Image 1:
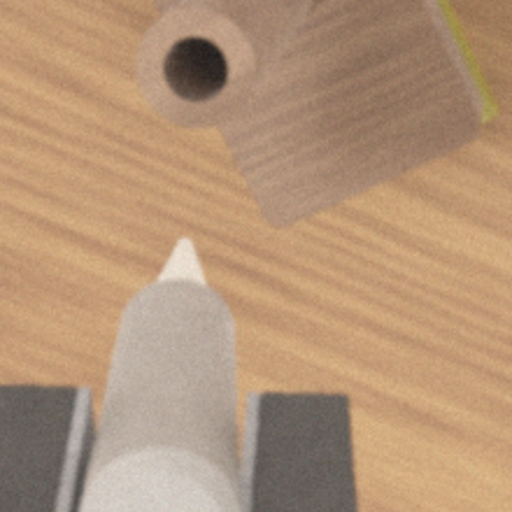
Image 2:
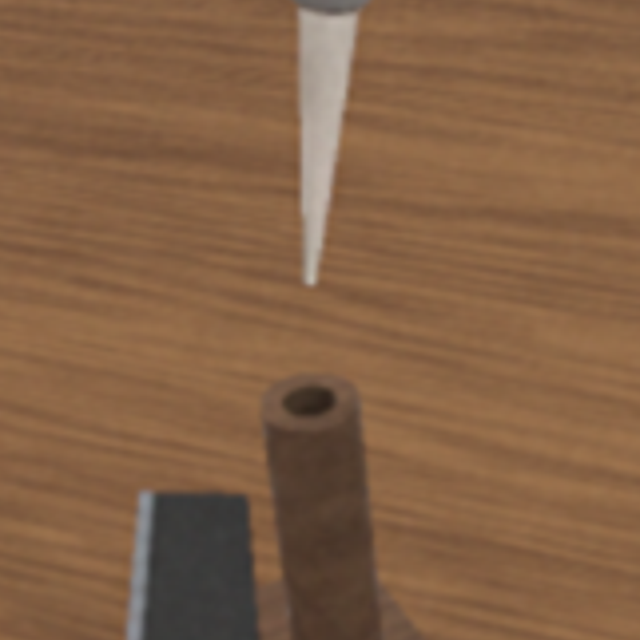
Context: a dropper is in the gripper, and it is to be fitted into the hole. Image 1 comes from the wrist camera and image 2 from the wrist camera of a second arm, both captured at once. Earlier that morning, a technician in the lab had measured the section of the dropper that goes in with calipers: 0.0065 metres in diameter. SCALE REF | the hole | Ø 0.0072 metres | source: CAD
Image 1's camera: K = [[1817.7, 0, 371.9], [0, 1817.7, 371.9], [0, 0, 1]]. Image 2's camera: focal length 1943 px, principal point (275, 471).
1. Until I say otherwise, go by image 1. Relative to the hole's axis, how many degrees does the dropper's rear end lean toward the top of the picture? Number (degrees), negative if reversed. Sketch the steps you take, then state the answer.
Tip at (185, 244)
50 mm back along its center line: (172, 387)
If it were straight, that would be at (67, 436)
The difference has a component of 47.8 px toward the top of the picture
At about 13.23 px/mm, that's 47.8 / 13.23 = 3.6 mm
Its rear end leans asin(3.6 / 50) = 4° that way, so its tip points toward the bottom of the picture
Answer: 4
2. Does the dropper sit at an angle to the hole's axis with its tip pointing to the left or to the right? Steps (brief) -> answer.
Tip at (185, 244)
50 mm back along its center line: (172, 387)
If it were straight, that would be at (67, 436)
The difference has a component of 105.2 px to the right
At about 14.0 px/mm, that's 105.2 / 14.0 = 7.5 mm
Its rear end leans asin(7.5 / 50) = 9° that way, so its tip points to the left
Answer: left
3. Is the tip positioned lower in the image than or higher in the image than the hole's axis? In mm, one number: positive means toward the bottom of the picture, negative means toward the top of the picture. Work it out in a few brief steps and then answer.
Tip at (185, 244), hole at (195, 69)
Gap along the axis ≈ 25.9 mm
Pushed straight in, it lands at (224, 181)
Its miss has a component of 111.3 px toward the bottom of the picture
Scale that way ≈ 9.06 px/mm
Offset = 111.3 / 9.06 = 12.3 mm
Answer: 12.3
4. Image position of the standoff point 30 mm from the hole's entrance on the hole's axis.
(143, 128)
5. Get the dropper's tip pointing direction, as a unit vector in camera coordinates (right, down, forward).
[-0.08, -0.27, 0.96]
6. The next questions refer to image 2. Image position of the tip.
(310, 281)
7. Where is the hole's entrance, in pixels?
(309, 401)
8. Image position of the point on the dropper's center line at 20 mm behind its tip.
(320, 122)
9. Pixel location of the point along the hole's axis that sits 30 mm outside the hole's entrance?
(286, 200)
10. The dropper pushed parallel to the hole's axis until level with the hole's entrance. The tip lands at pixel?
(329, 457)
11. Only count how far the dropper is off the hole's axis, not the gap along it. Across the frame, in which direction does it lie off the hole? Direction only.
right
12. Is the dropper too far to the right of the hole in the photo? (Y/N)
Y
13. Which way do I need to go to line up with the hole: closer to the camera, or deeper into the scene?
Deeper into the scene.
